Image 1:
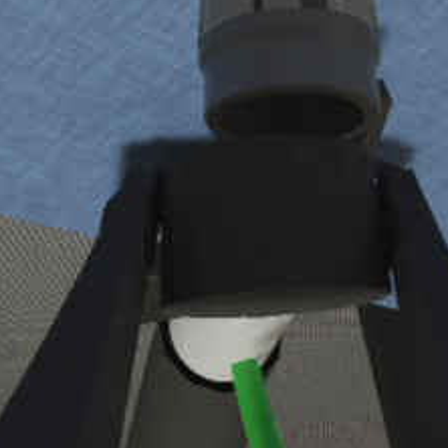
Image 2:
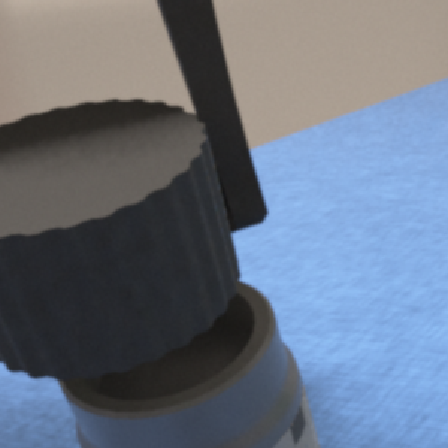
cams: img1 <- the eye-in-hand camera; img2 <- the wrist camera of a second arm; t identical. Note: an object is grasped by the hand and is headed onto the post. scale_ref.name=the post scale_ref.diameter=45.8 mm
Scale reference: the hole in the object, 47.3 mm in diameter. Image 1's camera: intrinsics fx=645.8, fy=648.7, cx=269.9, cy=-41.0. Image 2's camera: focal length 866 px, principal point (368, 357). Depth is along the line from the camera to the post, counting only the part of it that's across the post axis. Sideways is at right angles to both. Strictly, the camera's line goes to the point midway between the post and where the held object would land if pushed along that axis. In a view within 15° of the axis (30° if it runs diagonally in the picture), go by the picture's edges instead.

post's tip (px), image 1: (292, 121)
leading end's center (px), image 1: (267, 169)
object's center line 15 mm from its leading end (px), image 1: (272, 234)
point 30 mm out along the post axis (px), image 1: (299, 247)
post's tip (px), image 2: (165, 337)
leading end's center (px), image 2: (112, 295)
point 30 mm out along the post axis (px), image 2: (117, 211)
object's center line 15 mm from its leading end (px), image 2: (88, 229)
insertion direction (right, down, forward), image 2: [0.15, 0.75, 0.64]
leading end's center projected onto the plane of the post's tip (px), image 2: (132, 342)
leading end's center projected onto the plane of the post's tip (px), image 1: (266, 120)
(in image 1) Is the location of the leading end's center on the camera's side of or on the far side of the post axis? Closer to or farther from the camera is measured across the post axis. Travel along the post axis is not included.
camera's side
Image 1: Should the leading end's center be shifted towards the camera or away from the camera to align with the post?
away
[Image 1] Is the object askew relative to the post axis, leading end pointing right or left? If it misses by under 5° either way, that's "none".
none
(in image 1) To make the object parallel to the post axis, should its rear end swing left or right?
left
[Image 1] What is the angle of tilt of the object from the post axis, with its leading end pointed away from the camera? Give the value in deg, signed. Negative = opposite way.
0.4
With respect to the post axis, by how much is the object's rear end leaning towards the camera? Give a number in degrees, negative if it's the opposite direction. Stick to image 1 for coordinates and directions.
0.4
